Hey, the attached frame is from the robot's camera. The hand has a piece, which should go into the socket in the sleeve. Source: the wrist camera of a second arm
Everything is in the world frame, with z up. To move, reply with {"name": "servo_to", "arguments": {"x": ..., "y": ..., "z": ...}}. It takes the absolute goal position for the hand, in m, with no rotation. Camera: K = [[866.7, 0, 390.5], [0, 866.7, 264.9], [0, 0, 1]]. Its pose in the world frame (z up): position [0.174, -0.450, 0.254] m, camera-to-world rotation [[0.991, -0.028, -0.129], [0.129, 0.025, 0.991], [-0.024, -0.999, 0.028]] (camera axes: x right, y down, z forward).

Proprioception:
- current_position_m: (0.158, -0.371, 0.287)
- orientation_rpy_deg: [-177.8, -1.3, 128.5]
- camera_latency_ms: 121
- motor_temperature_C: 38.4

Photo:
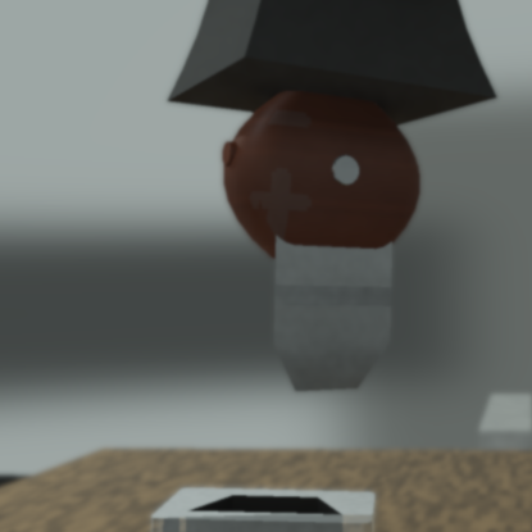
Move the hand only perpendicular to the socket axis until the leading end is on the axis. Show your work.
Now at (0.158, -0.371, 0.287)
Move by (-0.004, -0.003, 0.000)
x: 0.158 - 0.004 = 0.154
y: -0.371 - 0.003 = -0.374
z: 0.287 + 0.000 = 0.287
Answer: {"name": "servo_to", "arguments": {"x": 0.154, "y": -0.374, "z": 0.287}}
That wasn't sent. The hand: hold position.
{"name": "servo_to", "arguments": {"x": 0.158, "y": -0.371, "z": 0.287}}
